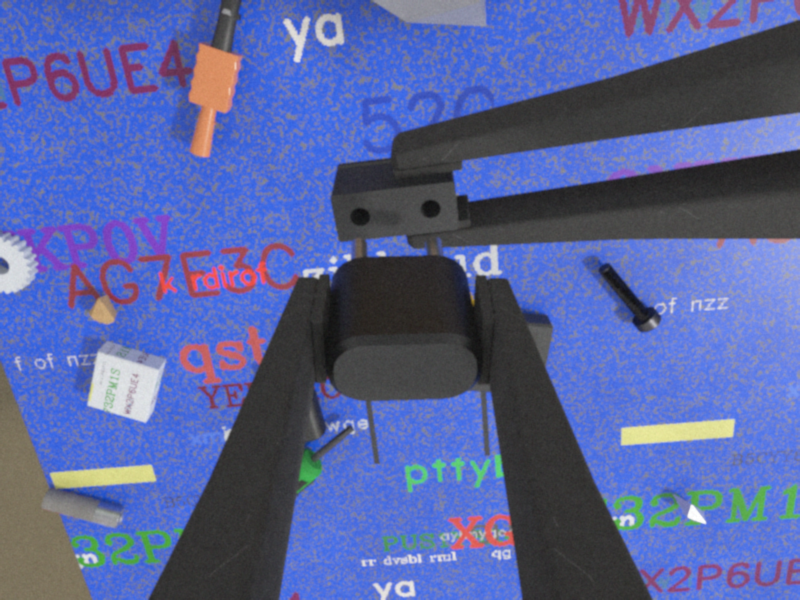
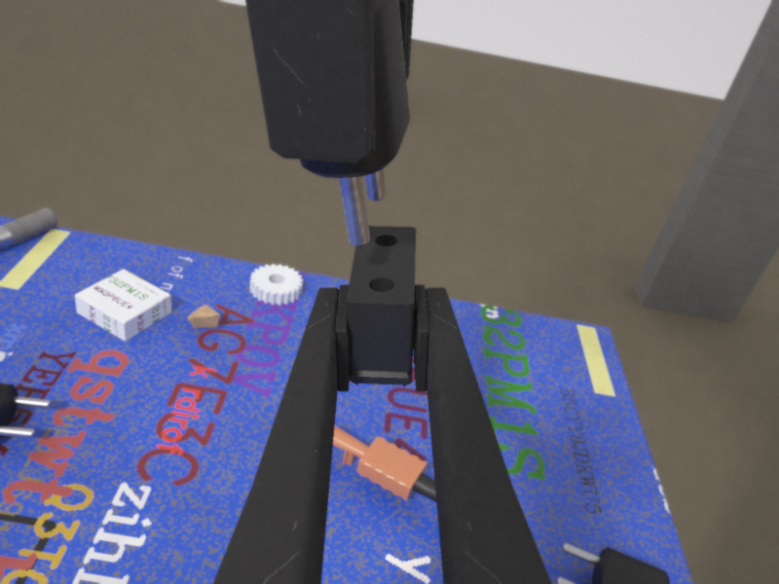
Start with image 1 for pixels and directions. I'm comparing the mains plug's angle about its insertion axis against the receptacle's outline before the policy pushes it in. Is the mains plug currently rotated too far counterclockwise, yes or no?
No.

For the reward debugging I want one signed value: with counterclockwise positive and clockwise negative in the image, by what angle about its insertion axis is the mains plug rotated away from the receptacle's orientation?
-7°

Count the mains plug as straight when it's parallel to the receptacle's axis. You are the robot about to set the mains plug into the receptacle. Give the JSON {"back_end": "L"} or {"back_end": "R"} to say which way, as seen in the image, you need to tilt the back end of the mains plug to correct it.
{"back_end": "L"}

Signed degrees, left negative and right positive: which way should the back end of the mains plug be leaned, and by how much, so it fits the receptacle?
-3°

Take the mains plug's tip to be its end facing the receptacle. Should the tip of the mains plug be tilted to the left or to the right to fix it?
The tip should be tilted to the right.

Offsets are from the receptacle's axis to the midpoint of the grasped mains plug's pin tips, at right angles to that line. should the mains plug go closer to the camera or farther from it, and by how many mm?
closer to the camera, 3.2 mm

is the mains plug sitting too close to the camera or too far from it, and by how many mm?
too far from the camera, 3.2 mm

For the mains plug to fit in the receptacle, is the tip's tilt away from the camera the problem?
No

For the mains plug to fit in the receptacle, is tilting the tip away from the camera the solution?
Yes

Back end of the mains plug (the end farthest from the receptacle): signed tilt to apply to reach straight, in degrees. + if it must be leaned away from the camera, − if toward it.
-6°
